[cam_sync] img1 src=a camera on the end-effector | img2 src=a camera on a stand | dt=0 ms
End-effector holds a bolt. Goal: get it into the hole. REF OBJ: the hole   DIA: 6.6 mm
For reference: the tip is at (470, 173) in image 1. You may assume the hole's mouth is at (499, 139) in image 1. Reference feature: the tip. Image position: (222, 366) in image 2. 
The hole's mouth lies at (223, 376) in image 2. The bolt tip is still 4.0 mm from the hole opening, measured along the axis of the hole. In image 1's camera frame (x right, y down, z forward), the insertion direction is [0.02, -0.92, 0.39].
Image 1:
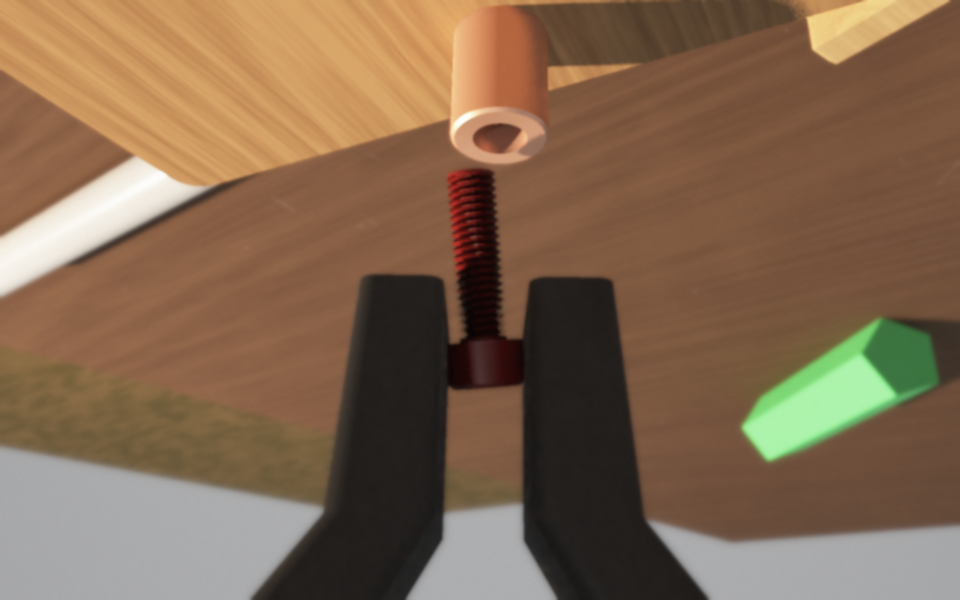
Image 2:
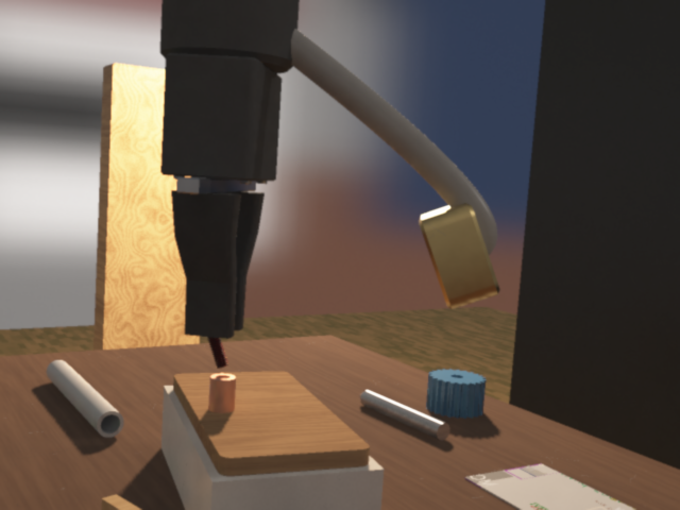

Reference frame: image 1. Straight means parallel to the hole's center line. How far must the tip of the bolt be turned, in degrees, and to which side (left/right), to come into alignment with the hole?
5.2 degrees, right

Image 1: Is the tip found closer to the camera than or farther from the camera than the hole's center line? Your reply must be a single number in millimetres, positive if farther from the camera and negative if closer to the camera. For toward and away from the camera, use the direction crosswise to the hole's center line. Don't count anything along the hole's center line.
1.4

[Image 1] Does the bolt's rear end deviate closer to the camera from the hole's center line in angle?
No

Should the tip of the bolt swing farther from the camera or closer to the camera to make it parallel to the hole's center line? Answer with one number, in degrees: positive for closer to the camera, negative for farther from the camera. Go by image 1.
-18.9

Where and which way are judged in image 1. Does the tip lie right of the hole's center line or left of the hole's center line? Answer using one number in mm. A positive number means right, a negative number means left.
-3.4

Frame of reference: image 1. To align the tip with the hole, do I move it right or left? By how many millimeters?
Right, 3.4 mm
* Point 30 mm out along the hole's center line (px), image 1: (498, 375)
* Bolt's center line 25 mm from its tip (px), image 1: (486, 380)
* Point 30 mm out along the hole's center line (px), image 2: (226, 312)
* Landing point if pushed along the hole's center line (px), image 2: (222, 374)
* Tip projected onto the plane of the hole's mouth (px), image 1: (471, 144)

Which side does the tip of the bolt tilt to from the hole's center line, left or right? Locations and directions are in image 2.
Right

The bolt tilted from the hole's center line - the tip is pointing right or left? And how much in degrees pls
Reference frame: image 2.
Right, 19.5°
